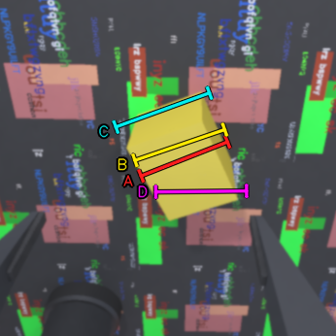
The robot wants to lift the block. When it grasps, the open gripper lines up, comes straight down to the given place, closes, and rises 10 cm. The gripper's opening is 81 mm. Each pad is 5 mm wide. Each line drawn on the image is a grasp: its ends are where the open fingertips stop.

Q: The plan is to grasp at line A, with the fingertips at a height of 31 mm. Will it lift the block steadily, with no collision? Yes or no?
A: Yes
